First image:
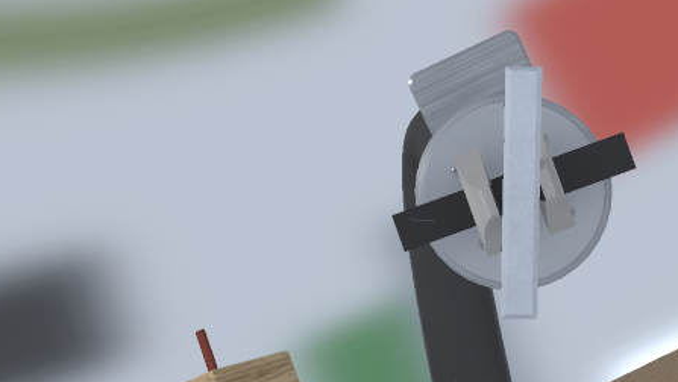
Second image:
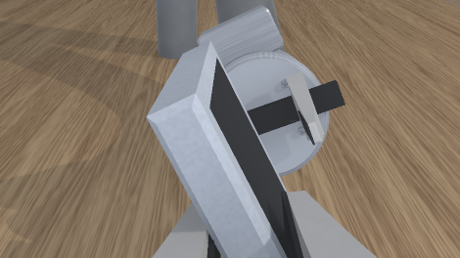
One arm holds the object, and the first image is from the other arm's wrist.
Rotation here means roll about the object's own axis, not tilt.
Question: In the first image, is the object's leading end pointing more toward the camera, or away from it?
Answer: toward
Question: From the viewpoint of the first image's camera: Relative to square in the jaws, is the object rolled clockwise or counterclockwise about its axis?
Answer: clockwise
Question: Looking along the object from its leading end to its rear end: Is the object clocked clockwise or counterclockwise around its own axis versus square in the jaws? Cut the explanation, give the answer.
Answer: clockwise
